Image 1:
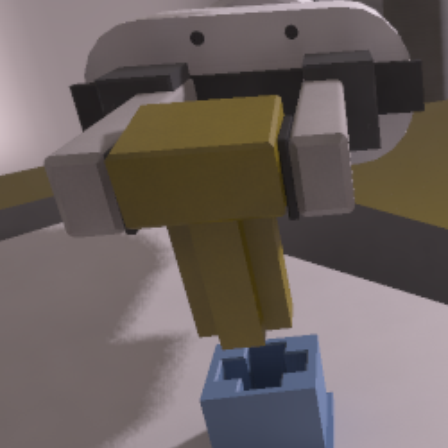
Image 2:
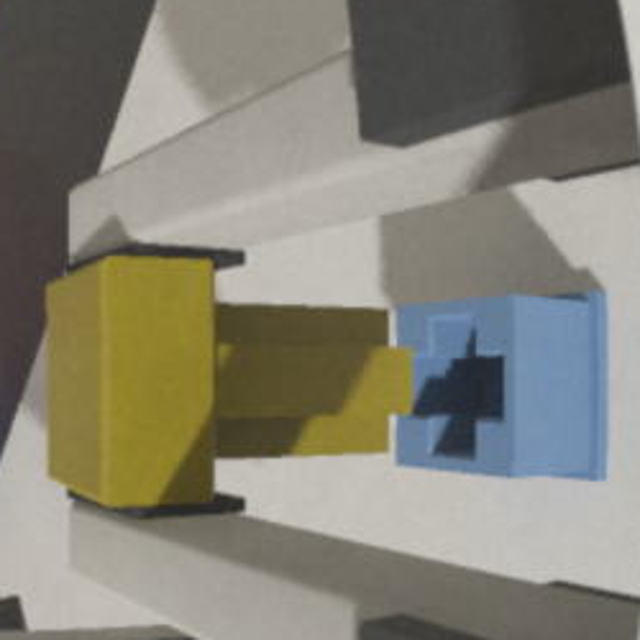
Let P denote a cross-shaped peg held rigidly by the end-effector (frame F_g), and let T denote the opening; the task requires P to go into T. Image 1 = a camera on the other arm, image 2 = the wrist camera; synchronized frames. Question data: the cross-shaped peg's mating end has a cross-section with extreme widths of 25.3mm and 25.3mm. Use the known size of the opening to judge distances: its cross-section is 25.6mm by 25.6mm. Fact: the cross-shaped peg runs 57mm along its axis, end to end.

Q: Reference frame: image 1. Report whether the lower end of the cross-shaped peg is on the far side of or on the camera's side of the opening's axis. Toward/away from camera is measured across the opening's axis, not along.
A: camera's side
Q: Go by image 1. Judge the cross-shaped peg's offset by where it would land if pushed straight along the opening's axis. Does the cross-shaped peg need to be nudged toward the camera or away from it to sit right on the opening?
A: Away from it
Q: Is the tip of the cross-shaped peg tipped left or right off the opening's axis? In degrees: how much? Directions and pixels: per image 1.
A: right, 1 degree
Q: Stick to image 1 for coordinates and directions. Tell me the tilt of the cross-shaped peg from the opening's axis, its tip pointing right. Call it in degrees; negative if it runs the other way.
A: 1
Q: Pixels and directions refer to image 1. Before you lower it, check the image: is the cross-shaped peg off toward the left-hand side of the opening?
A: Yes
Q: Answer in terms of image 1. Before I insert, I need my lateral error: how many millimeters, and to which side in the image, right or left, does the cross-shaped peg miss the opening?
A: 1.8 mm, left
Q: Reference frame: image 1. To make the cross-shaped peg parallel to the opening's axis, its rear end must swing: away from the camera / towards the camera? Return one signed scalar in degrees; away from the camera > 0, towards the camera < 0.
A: 7
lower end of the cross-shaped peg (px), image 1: (247, 321)
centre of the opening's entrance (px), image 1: (262, 364)
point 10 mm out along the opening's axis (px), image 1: (256, 335)
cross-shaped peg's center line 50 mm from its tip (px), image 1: (206, 150)
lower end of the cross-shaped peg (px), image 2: (372, 380)
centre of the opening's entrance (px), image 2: (452, 386)
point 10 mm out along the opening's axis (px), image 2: (415, 386)
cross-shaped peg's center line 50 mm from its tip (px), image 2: (111, 381)
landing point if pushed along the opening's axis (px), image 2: (437, 380)
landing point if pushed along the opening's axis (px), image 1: (258, 372)
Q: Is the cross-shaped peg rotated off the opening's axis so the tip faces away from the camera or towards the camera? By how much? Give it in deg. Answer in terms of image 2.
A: towards, 7 degrees
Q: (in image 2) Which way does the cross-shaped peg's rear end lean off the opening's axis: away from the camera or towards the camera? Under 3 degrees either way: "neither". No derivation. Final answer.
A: away
